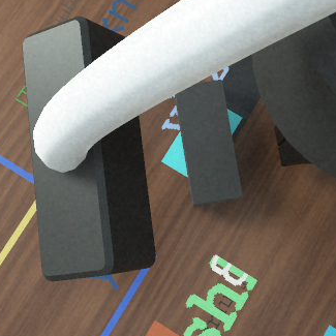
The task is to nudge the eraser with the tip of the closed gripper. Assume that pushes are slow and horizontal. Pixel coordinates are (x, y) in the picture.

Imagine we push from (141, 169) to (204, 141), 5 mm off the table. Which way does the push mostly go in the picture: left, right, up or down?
right

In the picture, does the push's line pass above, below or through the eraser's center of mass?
Through it

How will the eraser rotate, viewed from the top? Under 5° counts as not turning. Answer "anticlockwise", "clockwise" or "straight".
straight
